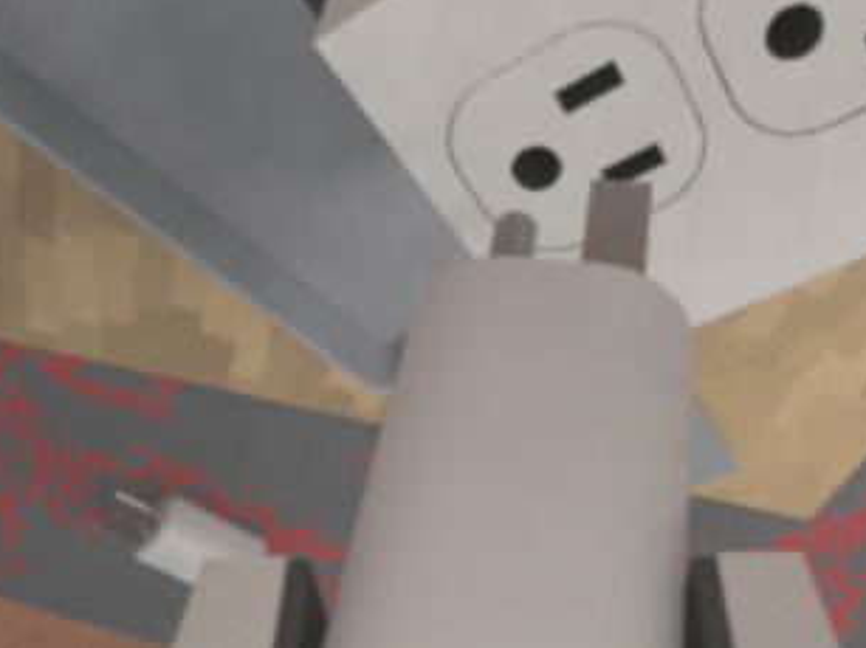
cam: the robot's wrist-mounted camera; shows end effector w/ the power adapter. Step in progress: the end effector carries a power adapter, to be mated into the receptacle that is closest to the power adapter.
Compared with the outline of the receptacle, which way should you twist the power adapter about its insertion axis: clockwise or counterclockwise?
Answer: Twist it counterclockwise.

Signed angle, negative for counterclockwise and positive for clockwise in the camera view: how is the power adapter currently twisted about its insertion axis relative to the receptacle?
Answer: 30°

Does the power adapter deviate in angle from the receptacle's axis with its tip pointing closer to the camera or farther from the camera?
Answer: Closer

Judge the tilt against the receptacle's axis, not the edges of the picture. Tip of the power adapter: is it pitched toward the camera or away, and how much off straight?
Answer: Toward, 4°

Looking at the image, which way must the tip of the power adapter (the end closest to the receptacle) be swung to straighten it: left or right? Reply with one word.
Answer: left

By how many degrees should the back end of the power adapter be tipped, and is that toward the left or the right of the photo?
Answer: 8°, toward the right.

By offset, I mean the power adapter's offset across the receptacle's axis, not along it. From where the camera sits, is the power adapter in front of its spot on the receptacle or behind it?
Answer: in front

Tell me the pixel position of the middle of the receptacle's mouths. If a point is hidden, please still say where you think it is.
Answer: (576, 147)

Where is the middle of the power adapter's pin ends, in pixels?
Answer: (569, 229)

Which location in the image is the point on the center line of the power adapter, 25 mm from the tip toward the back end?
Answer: (544, 398)

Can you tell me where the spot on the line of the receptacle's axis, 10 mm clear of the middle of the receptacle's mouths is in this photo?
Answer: (579, 190)

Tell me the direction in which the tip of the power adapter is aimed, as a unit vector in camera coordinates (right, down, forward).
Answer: [0.16, -0.79, 0.60]

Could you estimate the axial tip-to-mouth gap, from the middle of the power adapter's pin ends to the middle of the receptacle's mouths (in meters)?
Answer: 0.0235

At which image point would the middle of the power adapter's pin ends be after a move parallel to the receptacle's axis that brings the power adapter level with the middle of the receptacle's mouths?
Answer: (562, 121)

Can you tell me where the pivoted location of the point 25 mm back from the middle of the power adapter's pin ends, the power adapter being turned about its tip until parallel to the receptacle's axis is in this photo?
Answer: (580, 385)

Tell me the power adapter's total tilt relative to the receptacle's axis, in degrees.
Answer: 9
